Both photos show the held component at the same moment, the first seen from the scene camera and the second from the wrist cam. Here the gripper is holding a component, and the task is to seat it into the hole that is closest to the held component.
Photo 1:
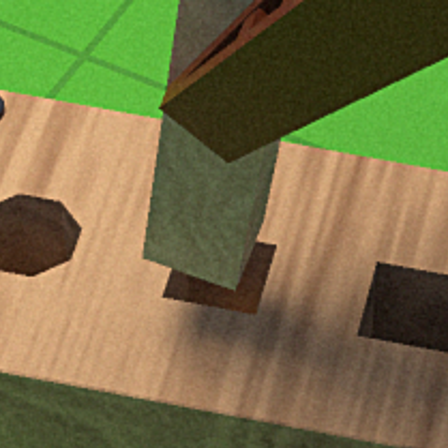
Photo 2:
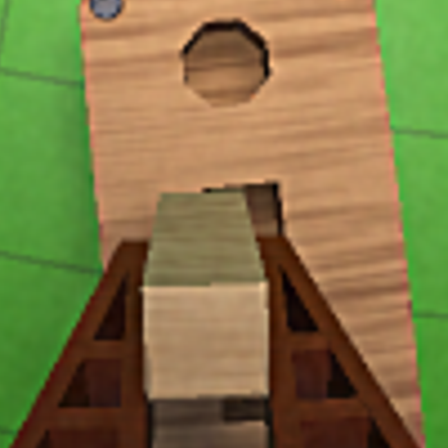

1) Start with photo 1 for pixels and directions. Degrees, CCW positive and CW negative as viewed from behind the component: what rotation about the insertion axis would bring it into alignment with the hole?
4°

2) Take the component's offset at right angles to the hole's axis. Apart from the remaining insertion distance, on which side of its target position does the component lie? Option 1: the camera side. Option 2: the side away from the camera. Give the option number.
1

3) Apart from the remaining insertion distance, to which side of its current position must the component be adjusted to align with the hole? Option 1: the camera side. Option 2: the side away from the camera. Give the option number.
2

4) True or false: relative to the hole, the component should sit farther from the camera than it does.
True

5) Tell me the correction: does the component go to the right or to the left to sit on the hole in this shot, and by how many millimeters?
To the right, 2.4 millimeters

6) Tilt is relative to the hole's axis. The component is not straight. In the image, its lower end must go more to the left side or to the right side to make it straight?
right

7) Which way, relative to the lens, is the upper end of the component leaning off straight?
Toward the lens

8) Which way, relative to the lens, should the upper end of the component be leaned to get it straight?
Away from the lens
